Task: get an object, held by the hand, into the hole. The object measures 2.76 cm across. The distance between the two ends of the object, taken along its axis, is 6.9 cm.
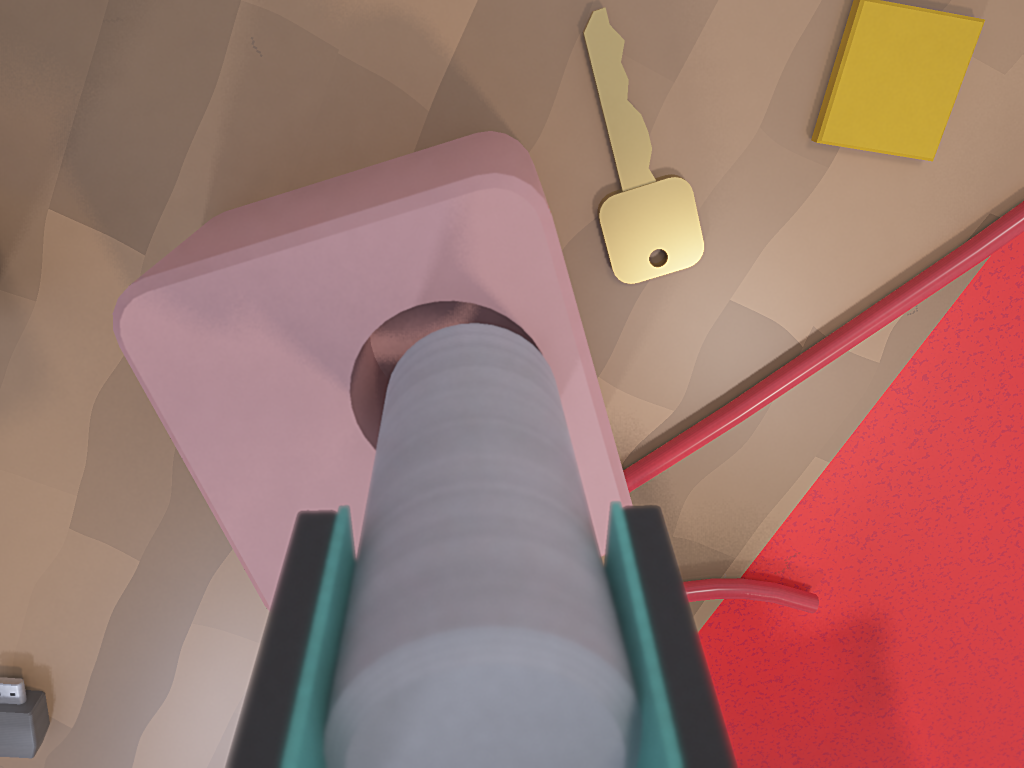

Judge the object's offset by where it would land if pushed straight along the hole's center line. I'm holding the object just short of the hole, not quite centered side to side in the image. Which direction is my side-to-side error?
Rightward.
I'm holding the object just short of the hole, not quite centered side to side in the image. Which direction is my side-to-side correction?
Leftward.
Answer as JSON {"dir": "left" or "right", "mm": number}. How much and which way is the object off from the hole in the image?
{"dir": "right", "mm": 3.5}
